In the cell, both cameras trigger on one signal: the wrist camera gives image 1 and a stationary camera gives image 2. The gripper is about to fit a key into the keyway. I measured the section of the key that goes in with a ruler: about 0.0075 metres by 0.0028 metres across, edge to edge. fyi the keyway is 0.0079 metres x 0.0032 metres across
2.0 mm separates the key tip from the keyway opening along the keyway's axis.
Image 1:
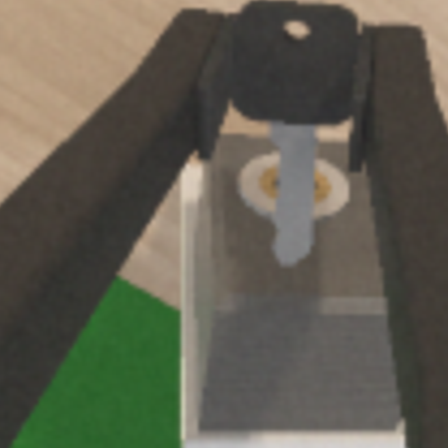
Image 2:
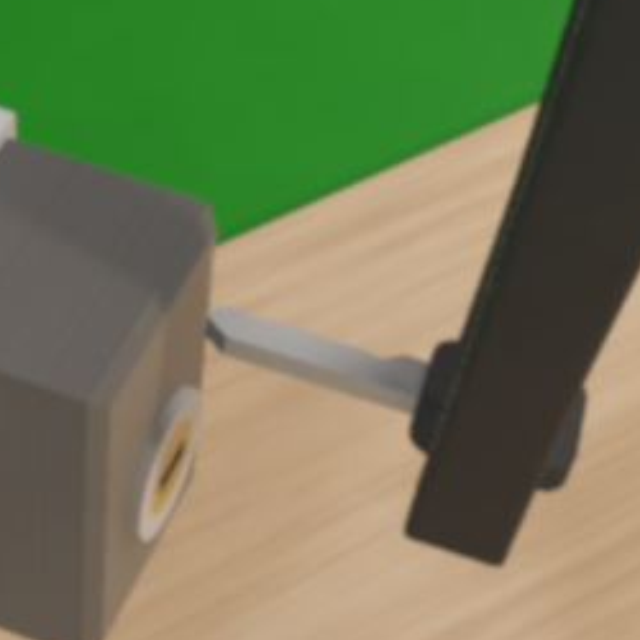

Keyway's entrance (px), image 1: x=295, y=184
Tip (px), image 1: x=288, y=259
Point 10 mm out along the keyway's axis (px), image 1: x=302, y=139
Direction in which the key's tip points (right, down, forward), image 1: [-0.07, 0.92, 0.40]
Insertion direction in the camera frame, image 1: [-0.18, 0.88, 0.45]
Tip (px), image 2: x=208, y=320
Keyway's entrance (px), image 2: x=171, y=466
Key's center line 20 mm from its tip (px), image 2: x=367, y=371
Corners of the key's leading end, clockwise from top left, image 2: x=213, y=306, x=208, y=324, x=203, y=334, x=208, y=316
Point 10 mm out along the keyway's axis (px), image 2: x=243, y=491
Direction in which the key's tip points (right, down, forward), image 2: [-0.95, -0.31, 0.09]
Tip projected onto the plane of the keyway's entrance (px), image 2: x=193, y=315
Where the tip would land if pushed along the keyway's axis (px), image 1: x=286, y=268

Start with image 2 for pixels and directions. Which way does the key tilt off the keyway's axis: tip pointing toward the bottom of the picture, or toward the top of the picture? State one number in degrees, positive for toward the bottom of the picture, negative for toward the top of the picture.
1

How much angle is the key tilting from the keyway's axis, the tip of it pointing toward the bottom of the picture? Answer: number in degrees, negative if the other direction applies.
1

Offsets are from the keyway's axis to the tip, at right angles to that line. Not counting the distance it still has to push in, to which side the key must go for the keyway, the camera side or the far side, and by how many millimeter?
To the far side, 16.5 mm.

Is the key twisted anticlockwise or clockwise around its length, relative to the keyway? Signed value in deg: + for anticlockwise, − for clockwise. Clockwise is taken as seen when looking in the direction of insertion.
-11

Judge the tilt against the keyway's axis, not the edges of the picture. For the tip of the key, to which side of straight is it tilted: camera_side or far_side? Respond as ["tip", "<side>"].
["tip", "camera_side"]
